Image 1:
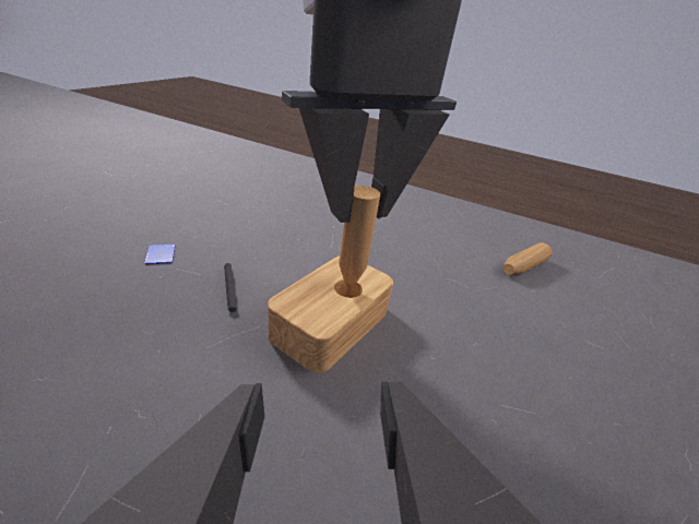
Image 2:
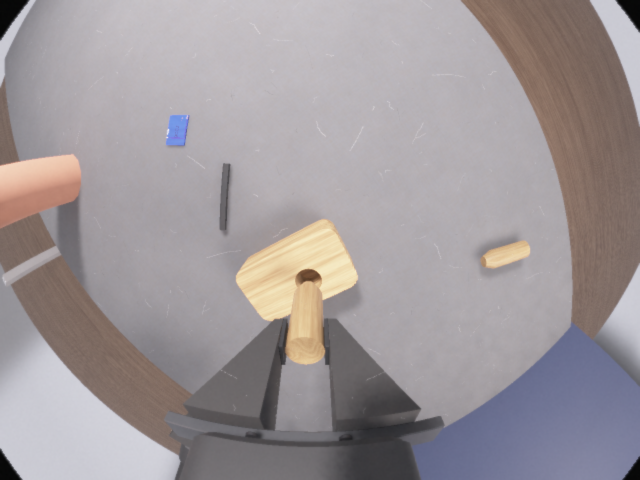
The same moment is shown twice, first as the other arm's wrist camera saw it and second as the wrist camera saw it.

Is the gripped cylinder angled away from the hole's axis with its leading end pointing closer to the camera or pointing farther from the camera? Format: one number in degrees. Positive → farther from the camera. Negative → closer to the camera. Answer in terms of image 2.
0

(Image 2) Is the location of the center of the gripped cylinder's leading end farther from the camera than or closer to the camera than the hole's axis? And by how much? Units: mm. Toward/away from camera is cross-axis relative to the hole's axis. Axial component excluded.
farther, 1 mm

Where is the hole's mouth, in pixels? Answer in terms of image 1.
(348, 288)

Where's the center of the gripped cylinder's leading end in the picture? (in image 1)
(350, 278)

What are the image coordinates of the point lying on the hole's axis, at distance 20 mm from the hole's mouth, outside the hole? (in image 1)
(351, 268)

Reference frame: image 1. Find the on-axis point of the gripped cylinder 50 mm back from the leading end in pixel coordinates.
(359, 224)

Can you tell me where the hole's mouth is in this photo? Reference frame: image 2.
(308, 281)

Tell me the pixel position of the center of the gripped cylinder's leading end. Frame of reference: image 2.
(308, 287)

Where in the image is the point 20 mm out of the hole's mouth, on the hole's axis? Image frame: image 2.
(307, 292)

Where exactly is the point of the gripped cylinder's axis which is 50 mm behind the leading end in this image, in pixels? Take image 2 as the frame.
(306, 324)

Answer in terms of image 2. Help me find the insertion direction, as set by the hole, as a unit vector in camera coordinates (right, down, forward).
[-0.02, -0.33, 0.95]

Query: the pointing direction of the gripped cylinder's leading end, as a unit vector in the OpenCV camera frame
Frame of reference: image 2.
[-0.02, -0.33, 0.95]

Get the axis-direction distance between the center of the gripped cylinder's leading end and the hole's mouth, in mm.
11 mm

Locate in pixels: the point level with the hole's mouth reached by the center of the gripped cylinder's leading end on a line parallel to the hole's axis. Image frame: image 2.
(308, 281)

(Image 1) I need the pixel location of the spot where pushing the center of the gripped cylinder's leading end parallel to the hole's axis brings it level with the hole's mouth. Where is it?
(349, 288)
